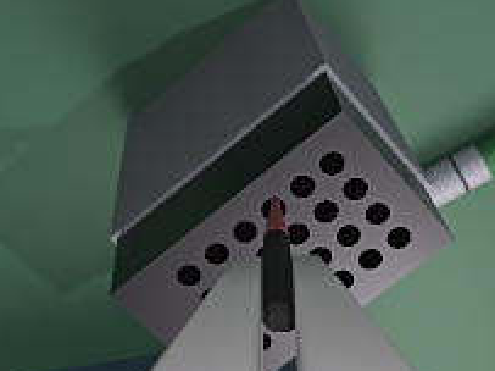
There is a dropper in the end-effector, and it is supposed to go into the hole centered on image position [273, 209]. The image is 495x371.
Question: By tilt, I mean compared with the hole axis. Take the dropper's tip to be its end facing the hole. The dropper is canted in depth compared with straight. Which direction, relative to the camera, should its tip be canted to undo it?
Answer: Toward the camera
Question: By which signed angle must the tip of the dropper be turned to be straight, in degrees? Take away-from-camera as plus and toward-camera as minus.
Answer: -9°
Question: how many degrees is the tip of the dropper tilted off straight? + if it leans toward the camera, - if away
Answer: -9°
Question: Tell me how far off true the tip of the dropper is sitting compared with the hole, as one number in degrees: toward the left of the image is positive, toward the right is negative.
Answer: -3°
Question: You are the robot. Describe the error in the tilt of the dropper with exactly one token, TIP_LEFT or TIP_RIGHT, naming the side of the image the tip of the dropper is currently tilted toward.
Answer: TIP_RIGHT
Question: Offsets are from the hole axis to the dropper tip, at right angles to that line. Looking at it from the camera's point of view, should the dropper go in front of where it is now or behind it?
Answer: behind
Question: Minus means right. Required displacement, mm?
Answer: 1 mm
